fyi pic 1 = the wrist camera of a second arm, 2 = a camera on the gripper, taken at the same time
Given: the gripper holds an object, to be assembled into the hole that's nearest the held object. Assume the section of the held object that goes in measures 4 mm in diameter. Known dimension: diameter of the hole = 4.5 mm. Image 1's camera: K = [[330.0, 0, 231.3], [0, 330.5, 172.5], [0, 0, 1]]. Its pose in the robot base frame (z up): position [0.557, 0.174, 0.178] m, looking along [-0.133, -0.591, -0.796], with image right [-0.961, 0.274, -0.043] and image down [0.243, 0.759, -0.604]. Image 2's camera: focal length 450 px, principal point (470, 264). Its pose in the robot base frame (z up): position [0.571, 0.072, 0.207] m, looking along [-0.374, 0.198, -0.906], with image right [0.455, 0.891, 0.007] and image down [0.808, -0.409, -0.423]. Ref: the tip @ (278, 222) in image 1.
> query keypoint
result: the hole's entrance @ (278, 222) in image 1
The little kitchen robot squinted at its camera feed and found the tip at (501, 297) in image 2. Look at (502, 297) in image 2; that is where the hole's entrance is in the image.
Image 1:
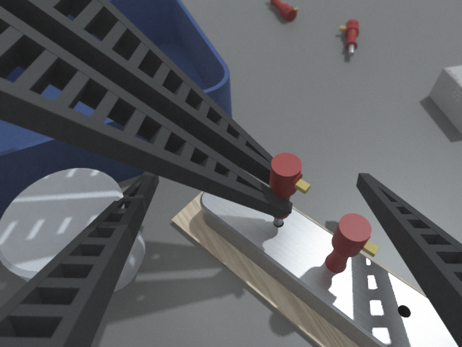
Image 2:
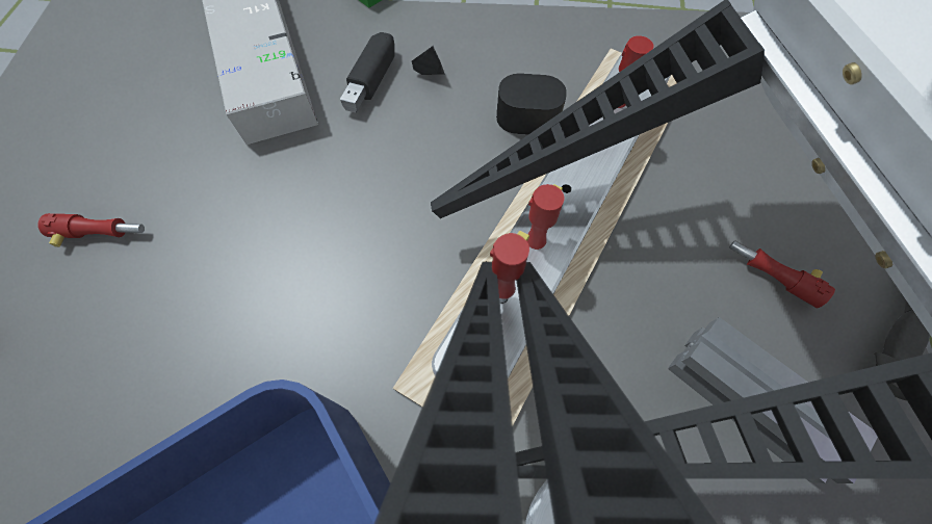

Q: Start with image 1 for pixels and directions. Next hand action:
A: It's lined up and straight, so slide it straight in.
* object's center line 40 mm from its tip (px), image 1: (286, 164)
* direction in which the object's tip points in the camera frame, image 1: [0.04, 0.60, 0.80]
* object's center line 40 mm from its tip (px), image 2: (511, 249)
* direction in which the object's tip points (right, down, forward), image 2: [-0.01, 0.42, 0.91]
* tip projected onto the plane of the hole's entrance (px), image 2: (501, 298)
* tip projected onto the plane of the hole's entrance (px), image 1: (278, 222)
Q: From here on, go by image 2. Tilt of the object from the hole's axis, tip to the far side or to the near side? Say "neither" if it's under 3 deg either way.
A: neither
